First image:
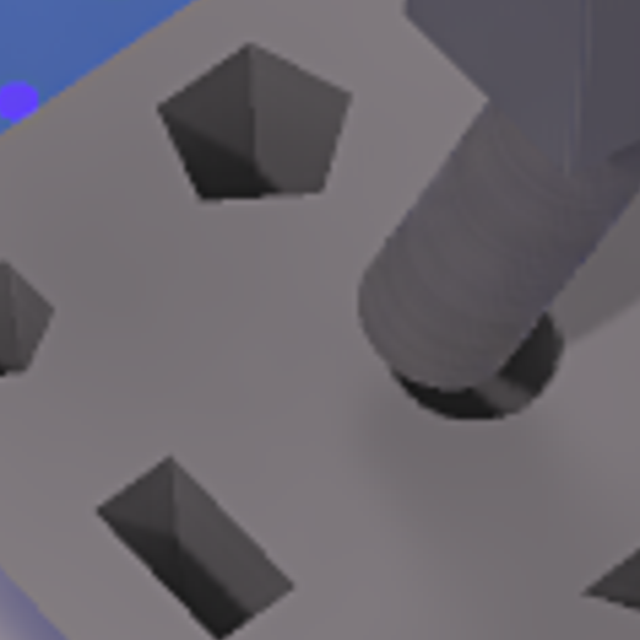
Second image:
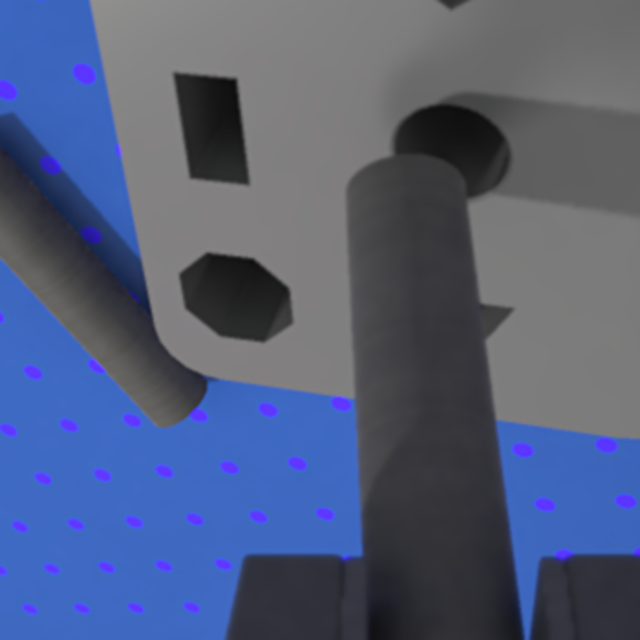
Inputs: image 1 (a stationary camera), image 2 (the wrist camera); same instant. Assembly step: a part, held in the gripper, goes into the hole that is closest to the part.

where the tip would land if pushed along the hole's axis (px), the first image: [436, 367]
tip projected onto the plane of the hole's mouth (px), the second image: [419, 149]
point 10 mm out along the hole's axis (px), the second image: [438, 198]
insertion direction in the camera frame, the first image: [0.02, 0.50, 0.87]
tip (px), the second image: [405, 192]
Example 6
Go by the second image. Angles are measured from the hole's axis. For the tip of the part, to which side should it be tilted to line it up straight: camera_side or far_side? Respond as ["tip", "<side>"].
["tip", "far_side"]
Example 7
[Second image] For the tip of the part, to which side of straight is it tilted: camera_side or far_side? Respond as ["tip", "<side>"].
["tip", "camera_side"]
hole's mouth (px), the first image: [474, 345]
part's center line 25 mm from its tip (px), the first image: [530, 190]
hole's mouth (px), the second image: [450, 155]
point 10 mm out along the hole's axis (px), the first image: [474, 293]
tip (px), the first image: [436, 315]
